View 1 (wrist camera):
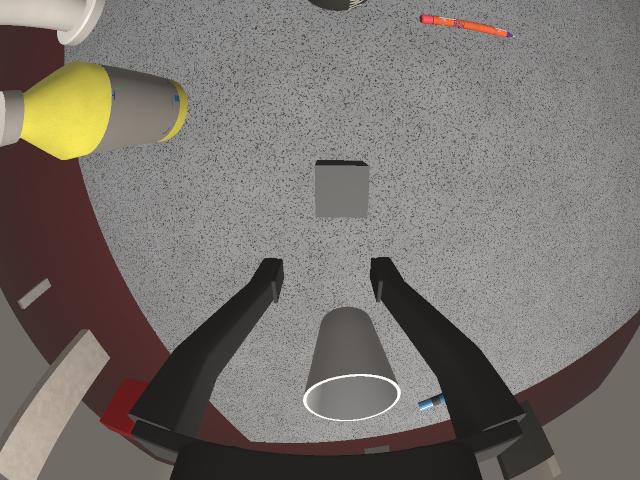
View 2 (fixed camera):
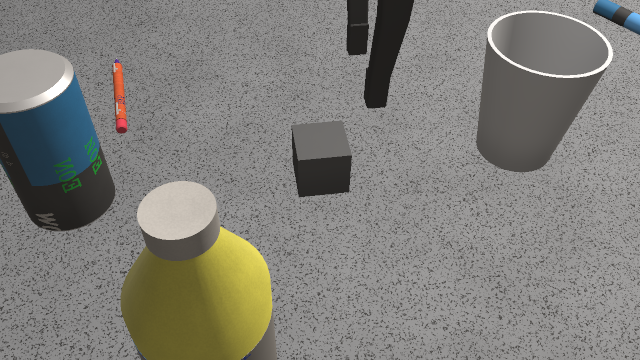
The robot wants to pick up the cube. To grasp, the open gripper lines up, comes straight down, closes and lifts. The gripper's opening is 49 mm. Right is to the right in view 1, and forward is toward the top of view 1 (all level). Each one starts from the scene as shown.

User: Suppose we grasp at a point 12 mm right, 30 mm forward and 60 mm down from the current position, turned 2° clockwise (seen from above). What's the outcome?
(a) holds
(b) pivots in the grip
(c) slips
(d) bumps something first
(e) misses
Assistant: e

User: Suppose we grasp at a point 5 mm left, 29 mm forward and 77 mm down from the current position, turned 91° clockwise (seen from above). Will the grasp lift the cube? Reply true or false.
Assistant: true

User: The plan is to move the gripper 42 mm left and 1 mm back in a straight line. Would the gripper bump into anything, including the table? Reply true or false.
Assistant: false

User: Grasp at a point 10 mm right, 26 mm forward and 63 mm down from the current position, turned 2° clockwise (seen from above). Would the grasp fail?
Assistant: Yes.

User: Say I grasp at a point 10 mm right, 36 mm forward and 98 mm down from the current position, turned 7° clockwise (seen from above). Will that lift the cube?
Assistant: Yes

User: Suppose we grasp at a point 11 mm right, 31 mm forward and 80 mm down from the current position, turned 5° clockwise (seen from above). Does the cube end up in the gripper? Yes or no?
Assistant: Yes

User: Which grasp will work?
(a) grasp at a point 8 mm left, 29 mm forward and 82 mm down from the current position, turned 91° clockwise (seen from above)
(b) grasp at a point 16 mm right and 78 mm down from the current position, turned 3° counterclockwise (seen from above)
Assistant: (a)

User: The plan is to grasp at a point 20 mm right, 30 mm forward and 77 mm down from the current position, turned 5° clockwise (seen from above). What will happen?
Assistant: A finger hits the cube on the way in.

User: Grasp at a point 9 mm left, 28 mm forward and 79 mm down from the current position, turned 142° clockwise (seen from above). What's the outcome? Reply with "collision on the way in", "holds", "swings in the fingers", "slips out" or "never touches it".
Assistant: collision on the way in

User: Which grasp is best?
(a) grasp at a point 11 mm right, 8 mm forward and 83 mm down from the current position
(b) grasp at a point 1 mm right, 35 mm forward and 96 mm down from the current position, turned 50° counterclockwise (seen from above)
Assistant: (a)

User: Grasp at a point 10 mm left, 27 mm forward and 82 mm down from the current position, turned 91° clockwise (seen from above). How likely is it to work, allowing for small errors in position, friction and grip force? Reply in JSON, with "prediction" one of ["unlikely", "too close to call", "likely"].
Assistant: {"prediction": "likely"}
